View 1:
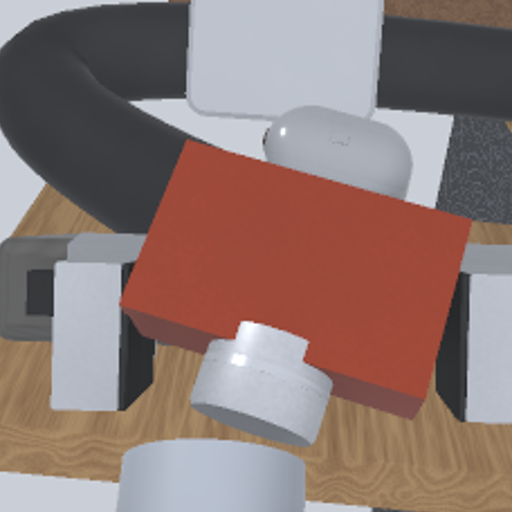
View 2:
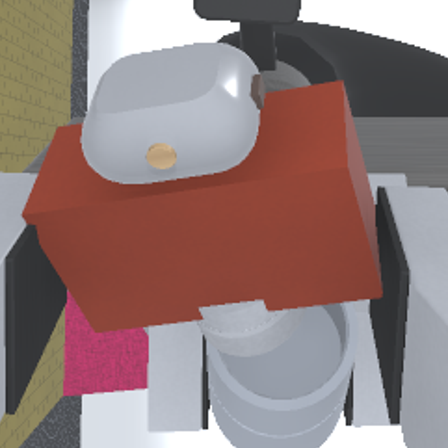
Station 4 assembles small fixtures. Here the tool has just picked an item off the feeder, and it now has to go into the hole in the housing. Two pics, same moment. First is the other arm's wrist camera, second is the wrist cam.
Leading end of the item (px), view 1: (250, 425)
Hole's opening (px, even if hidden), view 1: (215, 464)
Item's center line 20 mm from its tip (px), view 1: (293, 296)
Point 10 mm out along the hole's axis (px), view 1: (220, 395)
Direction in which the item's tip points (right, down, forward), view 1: [-0.30, 0.88, -0.36]
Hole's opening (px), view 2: (282, 325)
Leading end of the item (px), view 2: (254, 301)
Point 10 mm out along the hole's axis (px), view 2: (284, 295)
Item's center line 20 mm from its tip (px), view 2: (221, 222)
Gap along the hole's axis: 5.3 mm
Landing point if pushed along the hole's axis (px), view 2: (254, 316)
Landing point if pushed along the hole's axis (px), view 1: (248, 463)
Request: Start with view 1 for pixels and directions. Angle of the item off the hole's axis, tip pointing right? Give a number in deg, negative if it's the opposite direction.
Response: -15.3
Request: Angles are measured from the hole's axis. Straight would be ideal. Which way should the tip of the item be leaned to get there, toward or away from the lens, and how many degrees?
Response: Toward the lens, 8.6°
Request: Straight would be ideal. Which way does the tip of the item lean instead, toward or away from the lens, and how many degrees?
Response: Away from the lens, 8.6°
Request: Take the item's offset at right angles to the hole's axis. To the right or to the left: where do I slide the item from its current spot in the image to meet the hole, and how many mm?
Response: To the left, 4.6 mm
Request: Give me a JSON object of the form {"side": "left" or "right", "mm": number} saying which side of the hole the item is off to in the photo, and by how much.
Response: {"side": "right", "mm": 4.6}
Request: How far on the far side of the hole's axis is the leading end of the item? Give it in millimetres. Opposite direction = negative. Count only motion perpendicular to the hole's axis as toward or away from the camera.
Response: -1.6
